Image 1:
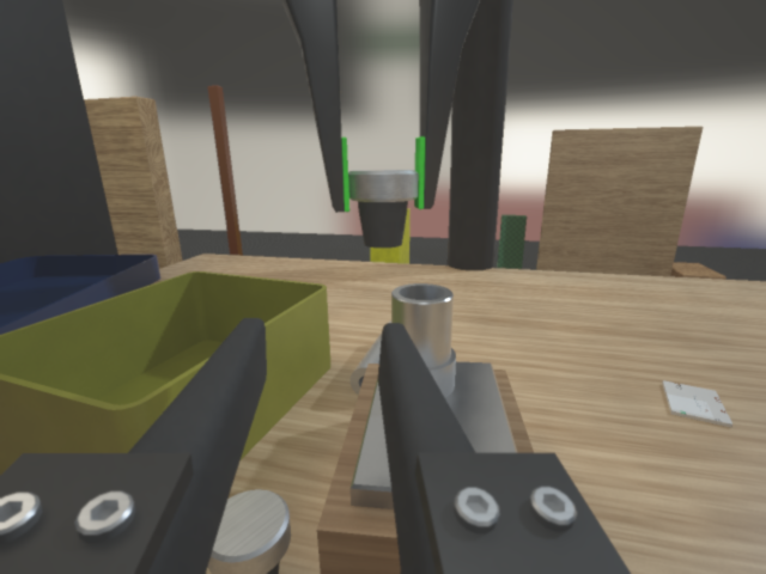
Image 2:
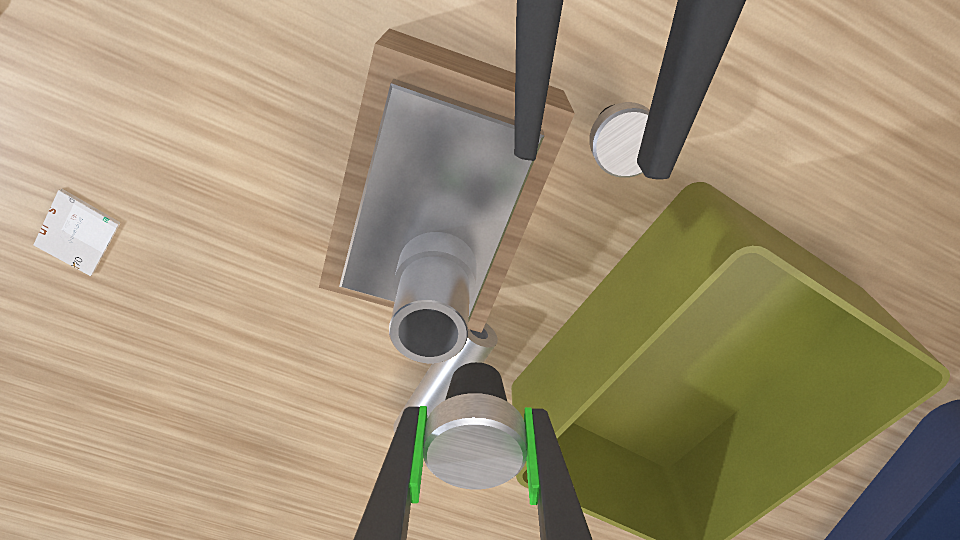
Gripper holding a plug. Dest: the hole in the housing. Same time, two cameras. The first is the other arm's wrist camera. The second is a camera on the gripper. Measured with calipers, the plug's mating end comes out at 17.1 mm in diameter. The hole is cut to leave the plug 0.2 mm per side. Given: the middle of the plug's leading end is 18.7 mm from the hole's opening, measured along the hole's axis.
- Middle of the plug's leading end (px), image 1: (383, 244)
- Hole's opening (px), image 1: (422, 292)
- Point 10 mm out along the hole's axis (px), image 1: (422, 266)
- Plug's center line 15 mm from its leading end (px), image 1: (382, 201)
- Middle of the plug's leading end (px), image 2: (476, 381)
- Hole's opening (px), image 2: (428, 333)
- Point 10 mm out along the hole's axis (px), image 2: (425, 355)
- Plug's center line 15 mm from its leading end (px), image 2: (475, 424)
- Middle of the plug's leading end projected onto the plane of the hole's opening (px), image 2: (477, 338)
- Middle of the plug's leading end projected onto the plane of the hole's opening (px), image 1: (383, 294)
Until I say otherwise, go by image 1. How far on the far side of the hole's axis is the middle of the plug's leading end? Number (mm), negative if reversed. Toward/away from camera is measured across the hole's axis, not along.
-2.2
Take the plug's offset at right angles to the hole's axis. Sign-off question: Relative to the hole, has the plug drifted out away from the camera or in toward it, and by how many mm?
In toward the camera, 2.2 mm
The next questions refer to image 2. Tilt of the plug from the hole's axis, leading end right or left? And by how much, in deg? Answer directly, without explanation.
0 degrees
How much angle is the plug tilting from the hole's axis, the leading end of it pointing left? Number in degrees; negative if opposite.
0
